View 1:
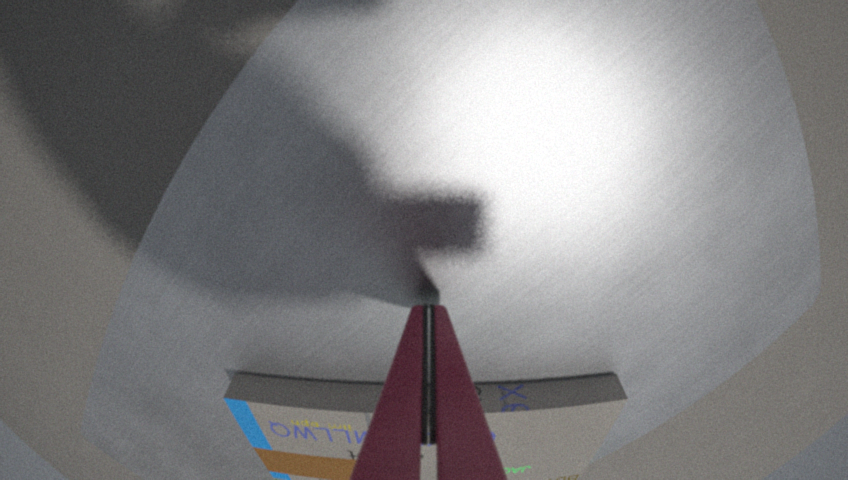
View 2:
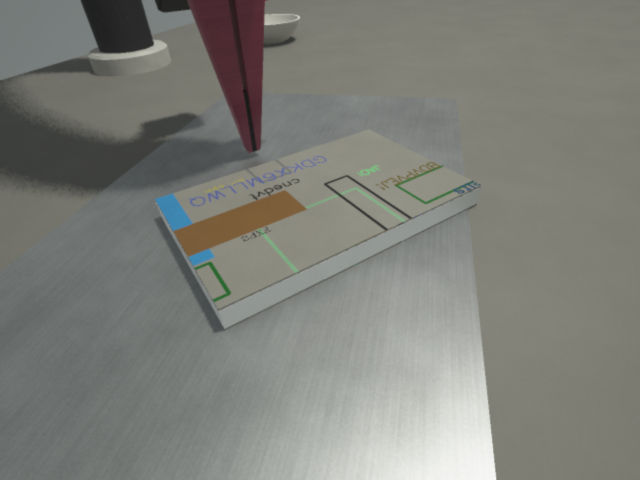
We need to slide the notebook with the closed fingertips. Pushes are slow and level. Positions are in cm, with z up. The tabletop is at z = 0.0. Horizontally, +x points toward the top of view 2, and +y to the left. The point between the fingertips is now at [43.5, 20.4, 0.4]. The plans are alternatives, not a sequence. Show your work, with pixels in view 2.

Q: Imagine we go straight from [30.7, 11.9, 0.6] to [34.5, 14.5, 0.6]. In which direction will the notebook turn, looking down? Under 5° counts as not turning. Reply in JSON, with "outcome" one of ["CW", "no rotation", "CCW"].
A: Center of mass: [316, 202]
Path: [420, 279] to [349, 225]
Looking along the push, its line passes 0.1 cm right of the center of mass.
That leaves almost no lever to turn it.
Answer: {"outcome": "no rotation"}

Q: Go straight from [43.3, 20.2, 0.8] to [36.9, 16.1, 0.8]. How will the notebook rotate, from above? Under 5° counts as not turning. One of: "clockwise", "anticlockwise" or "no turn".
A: Center of mass: [316, 202]
Path: [254, 146] to [316, 196]
Looking along the push, its line passes 0.1 cm left of the center of mass.
That leaves almost no lever to turn it.
Answer: no turn

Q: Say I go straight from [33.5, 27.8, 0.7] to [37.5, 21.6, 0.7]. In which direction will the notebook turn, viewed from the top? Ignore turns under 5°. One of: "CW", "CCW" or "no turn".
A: Center of mass: [316, 202]
Path: [64, 247] to [215, 195]
Looking along the push, its line passes 3.8 cm left of the center of mass.
Pushing on the left turns it clockwise.
Answer: CW
